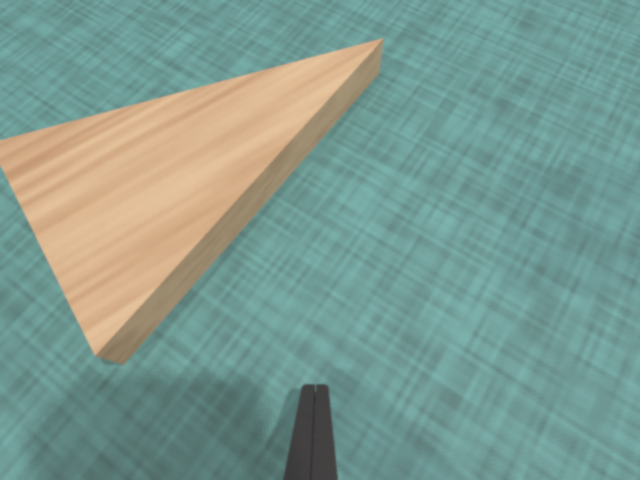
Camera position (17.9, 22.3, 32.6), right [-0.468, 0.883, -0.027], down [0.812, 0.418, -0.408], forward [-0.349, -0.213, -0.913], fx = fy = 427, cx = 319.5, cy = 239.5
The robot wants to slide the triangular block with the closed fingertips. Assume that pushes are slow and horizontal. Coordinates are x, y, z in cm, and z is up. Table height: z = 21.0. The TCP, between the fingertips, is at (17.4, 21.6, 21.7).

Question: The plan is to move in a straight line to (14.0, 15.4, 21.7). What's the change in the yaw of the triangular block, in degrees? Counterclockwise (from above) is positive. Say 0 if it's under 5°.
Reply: 0
